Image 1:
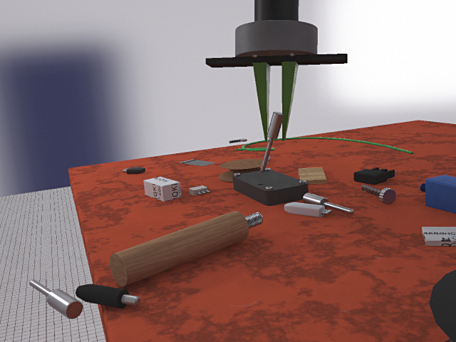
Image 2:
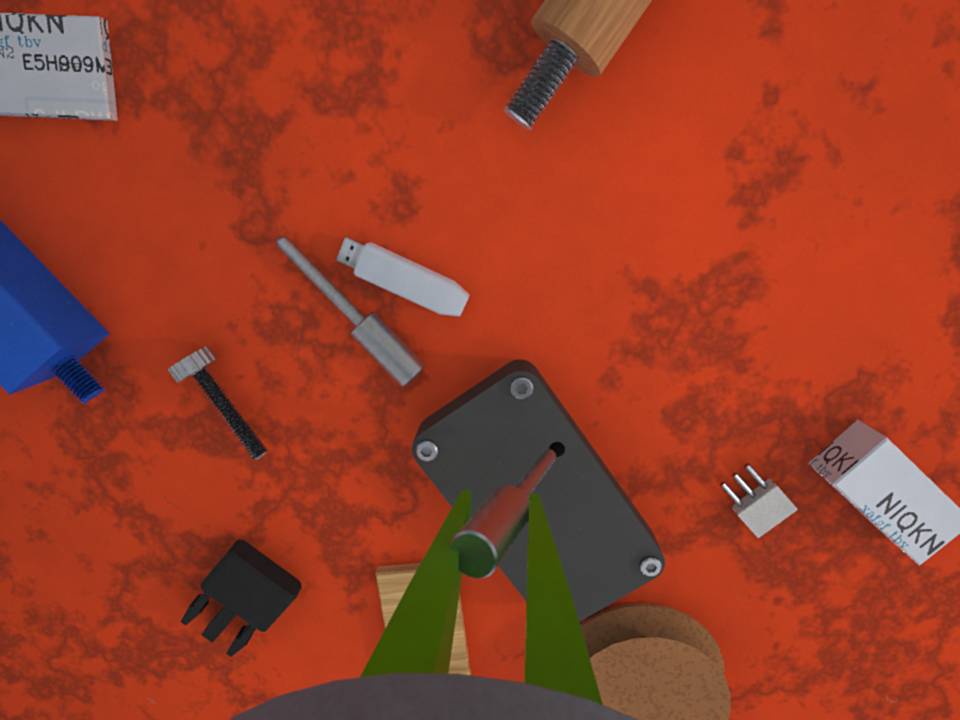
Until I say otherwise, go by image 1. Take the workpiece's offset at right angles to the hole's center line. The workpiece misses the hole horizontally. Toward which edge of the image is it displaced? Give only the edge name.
right

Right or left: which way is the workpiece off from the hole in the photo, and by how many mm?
Right, 2 mm

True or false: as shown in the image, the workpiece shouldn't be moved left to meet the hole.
False

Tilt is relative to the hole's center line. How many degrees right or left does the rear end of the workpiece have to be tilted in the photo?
19° left.

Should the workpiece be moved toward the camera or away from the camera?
away from the camera

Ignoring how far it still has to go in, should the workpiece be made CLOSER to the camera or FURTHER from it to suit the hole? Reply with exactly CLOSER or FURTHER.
FURTHER

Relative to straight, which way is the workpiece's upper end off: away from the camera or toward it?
Its upper end is off toward the camera.

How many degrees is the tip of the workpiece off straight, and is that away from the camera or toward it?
5°, away from the camera
